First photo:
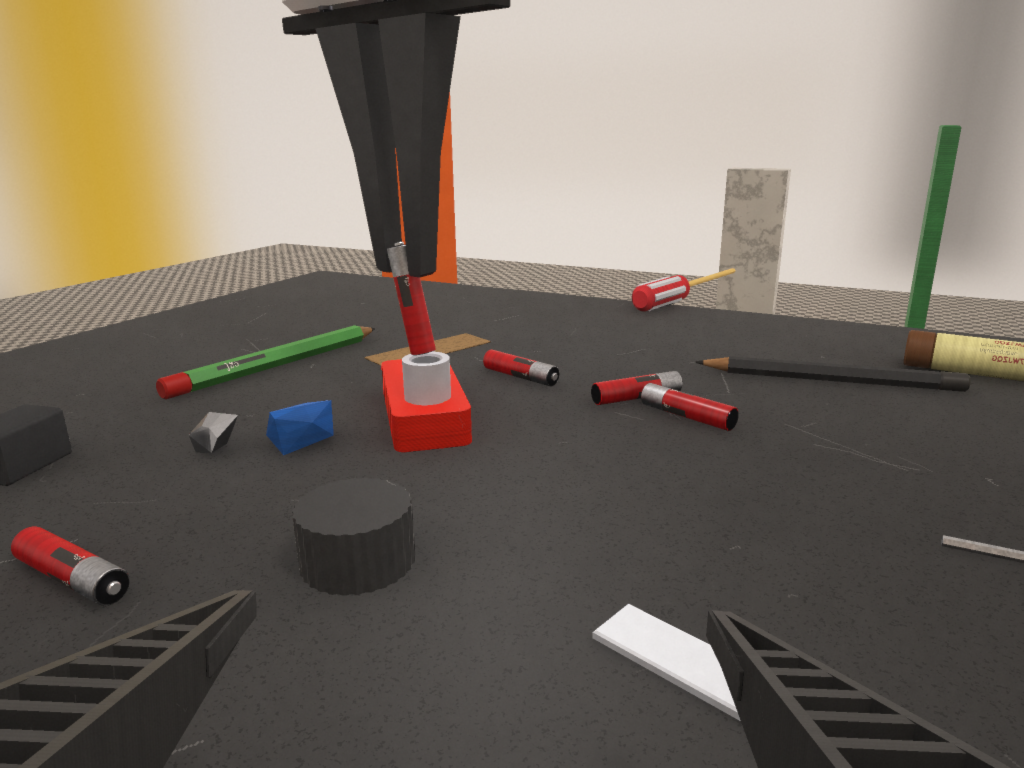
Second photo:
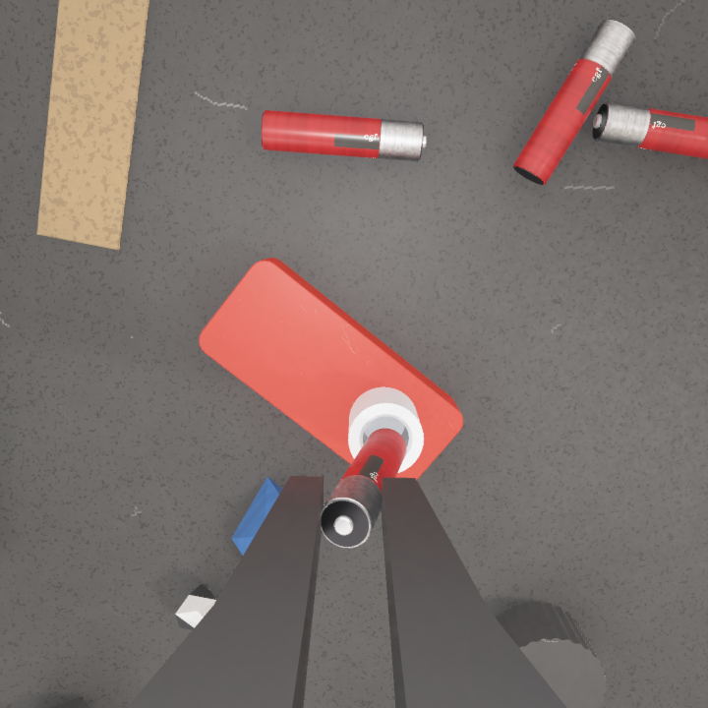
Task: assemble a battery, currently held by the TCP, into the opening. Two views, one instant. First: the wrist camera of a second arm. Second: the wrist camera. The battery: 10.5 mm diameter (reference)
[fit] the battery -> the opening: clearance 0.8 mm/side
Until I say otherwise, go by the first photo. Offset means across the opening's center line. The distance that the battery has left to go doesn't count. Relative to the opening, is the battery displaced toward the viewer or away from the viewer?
Toward the viewer

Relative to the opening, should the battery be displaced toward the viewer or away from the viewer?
Away from the viewer

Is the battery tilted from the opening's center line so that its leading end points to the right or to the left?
Right

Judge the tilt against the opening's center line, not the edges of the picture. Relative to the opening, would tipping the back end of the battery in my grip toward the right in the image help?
Yes

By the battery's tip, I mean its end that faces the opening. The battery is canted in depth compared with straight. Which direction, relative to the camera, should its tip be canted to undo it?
Away from the camera

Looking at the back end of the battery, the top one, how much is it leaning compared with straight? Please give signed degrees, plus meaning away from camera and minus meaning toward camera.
+9°
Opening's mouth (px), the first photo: (425, 358)
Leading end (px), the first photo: (423, 352)
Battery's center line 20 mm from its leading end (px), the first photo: (412, 304)
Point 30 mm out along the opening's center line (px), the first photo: (421, 286)
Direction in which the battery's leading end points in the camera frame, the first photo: [0.19, 0.96, 0.20]
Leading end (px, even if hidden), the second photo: (386, 447)
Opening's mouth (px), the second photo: (385, 439)
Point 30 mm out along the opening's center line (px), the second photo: (392, 485)
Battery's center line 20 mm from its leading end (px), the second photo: (370, 476)
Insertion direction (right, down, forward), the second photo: [0.00, -0.19, 0.98]
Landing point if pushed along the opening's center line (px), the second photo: (386, 443)
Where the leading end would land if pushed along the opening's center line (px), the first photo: (423, 359)
